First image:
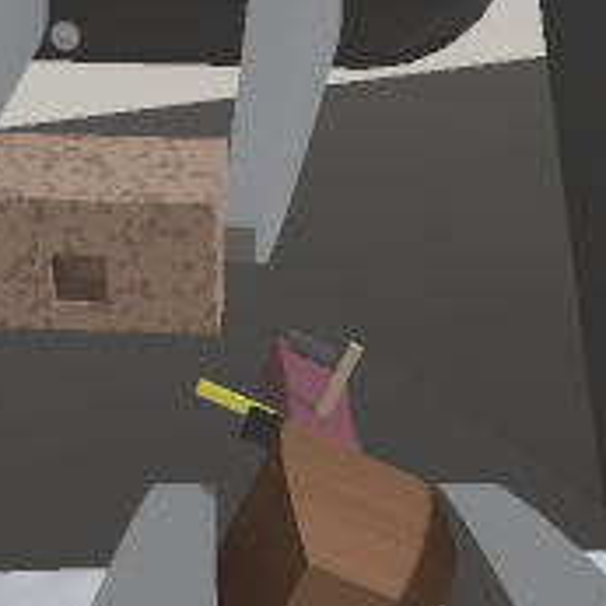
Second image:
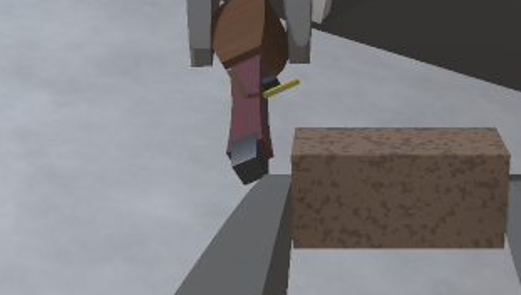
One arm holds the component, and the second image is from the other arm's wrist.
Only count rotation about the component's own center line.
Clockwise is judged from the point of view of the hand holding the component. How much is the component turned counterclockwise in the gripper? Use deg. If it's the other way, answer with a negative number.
-25

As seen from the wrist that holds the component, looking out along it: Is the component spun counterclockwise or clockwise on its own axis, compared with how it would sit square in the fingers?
clockwise

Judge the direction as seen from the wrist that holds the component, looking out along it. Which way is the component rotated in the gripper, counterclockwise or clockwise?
clockwise
